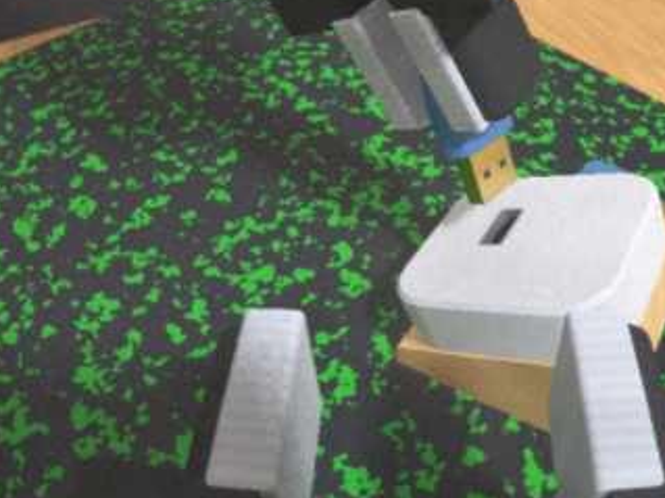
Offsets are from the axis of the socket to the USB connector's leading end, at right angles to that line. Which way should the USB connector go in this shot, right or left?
It should go left.
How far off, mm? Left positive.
-1 mm
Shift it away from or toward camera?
Toward
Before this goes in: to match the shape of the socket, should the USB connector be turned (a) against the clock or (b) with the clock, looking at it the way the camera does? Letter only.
a
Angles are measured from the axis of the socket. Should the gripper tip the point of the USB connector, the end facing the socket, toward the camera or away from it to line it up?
Away from it
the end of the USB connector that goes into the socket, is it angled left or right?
left
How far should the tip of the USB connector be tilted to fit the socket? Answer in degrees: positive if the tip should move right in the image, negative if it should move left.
+4°
